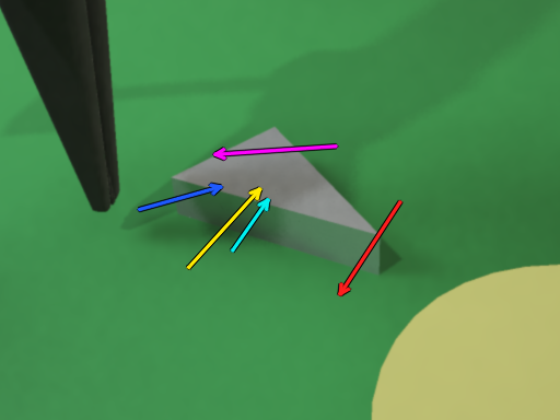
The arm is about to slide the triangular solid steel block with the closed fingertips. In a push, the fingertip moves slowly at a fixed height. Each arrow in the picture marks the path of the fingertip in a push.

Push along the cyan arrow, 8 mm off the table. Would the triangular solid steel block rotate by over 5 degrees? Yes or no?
No
